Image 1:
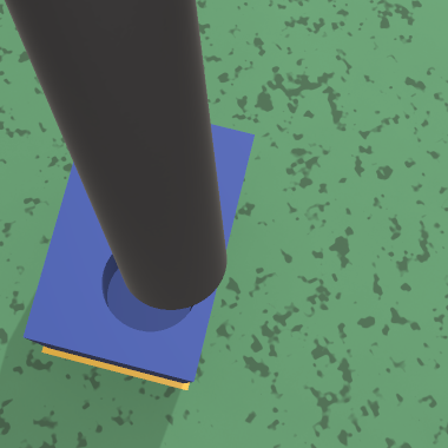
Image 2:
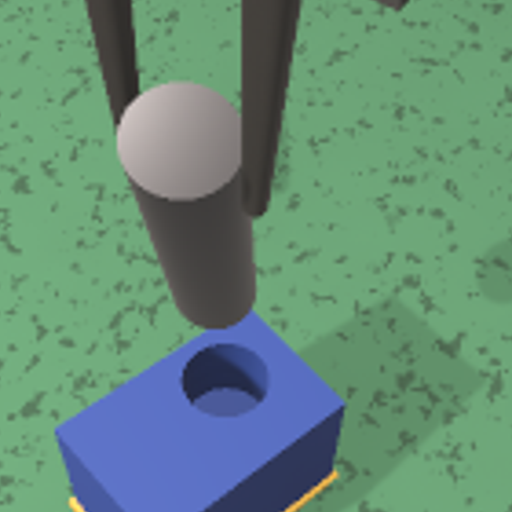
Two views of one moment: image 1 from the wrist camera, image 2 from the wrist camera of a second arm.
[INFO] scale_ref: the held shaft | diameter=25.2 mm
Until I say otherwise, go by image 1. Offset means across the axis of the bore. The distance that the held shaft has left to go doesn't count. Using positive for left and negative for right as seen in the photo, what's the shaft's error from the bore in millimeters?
-5.2 mm

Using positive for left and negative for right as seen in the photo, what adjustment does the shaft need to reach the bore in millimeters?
+5.2 mm

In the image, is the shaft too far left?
No

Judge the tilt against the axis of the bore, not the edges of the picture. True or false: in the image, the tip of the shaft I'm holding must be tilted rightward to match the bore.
False

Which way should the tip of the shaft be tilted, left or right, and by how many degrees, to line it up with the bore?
Left, 9.4 degrees

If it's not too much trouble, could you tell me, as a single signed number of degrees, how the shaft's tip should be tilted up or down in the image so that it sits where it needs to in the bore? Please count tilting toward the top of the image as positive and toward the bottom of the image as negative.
+17.8°

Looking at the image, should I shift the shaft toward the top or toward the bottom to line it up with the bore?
Shift it toward the top of the image.

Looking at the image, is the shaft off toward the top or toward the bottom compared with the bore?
It's off toward the bottom of the image.
